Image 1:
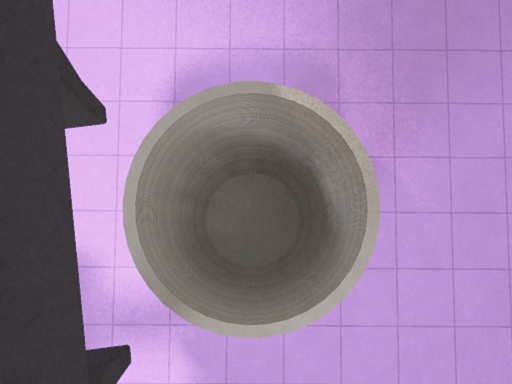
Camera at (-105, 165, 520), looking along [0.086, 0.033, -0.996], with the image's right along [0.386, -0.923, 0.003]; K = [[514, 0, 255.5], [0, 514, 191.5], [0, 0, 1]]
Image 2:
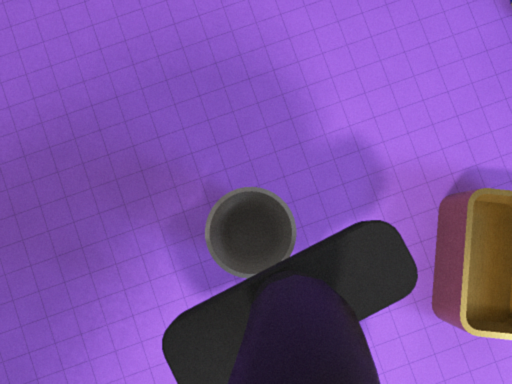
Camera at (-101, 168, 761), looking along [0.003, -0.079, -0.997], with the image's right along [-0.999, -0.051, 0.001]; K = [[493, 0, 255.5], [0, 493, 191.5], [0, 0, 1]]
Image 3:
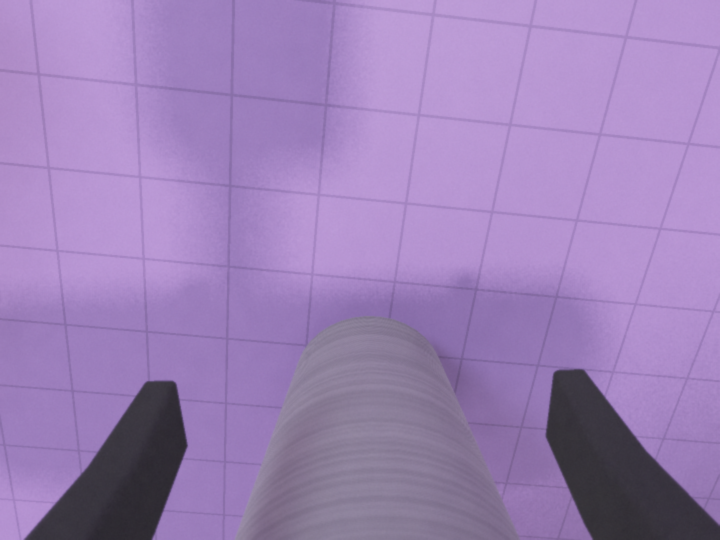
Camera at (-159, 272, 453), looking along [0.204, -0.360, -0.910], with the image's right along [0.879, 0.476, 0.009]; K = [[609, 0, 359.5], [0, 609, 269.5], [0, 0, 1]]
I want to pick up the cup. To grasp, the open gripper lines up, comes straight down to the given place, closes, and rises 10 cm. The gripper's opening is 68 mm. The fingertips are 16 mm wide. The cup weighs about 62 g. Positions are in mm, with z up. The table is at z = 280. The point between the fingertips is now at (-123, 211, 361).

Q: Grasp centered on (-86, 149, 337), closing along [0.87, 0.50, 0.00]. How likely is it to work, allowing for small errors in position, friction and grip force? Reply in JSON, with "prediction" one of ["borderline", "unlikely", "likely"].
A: {"prediction": "borderline"}
